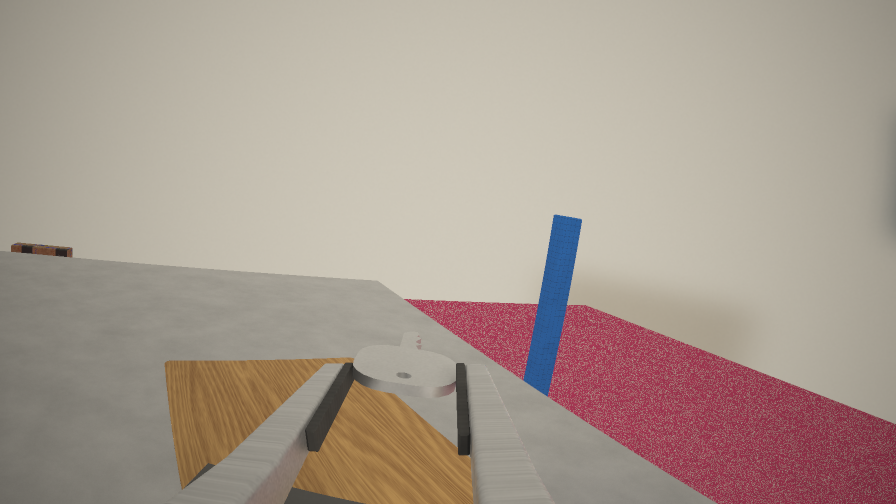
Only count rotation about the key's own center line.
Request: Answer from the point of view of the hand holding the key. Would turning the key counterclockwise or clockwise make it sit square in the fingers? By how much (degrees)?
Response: counterclockwise, 9°
